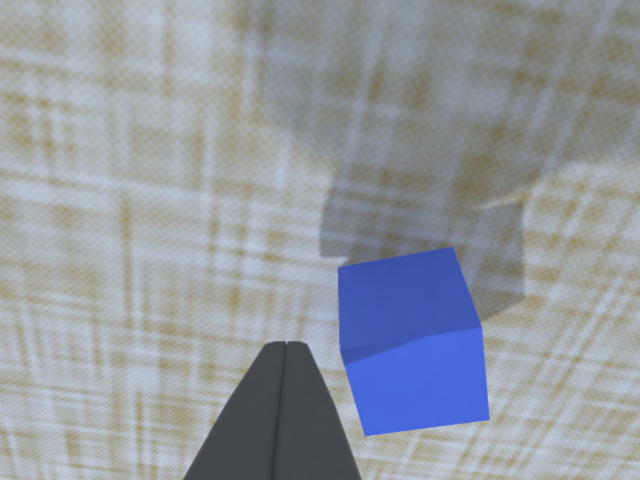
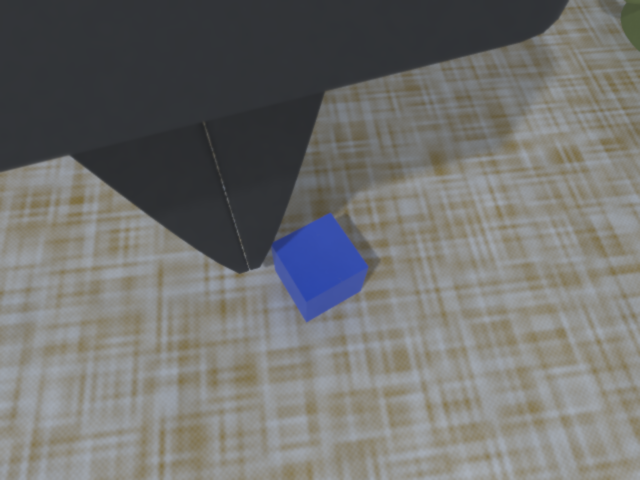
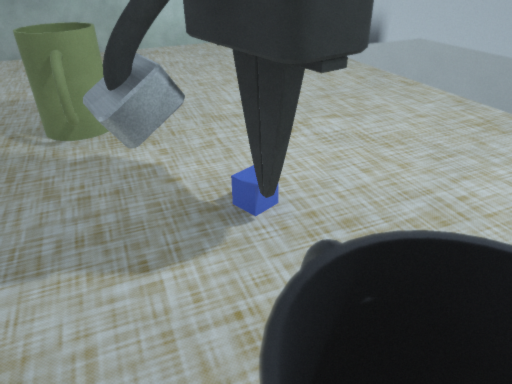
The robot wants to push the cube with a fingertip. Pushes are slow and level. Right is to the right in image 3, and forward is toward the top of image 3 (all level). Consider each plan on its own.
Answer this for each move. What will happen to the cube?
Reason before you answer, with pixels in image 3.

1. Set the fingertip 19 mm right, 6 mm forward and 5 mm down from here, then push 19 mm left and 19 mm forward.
Center of mass: (255, 189)
Path: (292, 197) to (265, 185)
Looking along the push, its line passes 6 mm right of the center of mass.
Pushing on the right turns it counterclockwise.
Answer: It slides, and turns counterclockwise by about 20° (seen from above).

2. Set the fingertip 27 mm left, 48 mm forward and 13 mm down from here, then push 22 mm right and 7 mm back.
Center of mass: (255, 189)
Path: (234, 179) to (260, 182)
Looking along the push, its line passes 17 mm left of the center of mass.
Pushing on the left turns it clockwise.
Answer: It slides, and turns clockwise by about 40° (seen from above).

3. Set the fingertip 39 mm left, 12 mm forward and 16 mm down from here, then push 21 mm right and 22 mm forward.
Center of mass: (255, 189)
Path: (217, 205) to (245, 191)
Looking along the push, its line passes 12 mm left of the center of mass.
Pushing on the left turns it clockwise.
Answer: It slides, and turns clockwise by about 30° (seen from above).

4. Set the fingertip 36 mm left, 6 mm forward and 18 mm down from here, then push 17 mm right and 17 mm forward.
Center of mass: (255, 189)
Path: (220, 212) to (242, 200)
Looking along the push, its line passes 6 mm left of the center of mass.
Pushing on the left turns it clockwise.
Answer: It slides, and turns clockwise by about 10° (seen from above).

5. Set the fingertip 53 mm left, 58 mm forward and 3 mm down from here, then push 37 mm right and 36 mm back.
Center of mass: (255, 189)
Path: (204, 163) to (245, 183)
Looking along the push, its line passes 7 mm right of the center of mass.
Pushing on the right turns it counterclockwise.
Answer: It slides, and turns counterclockwise by about 25° (seen from above).

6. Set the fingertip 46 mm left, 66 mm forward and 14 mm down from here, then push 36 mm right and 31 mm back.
Center of mass: (255, 189)
Path: (213, 171) to (254, 188)
Looking along the push, its line passes 7 mm left of the center of mass.
Pushing on the left turns it clockwise.
Answer: It slides, and turns clockwise by about 20° (seen from above).

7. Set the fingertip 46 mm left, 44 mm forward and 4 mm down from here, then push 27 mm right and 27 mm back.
Center of mass: (255, 189)
Path: (210, 172) to (242, 188)
Looking along the push, its line passes 12 mm right of the center of mass.
Pushing on the right turns it counterclockwise.
Answer: It slides, and turns counterclockwise by about 40° (seen from above).
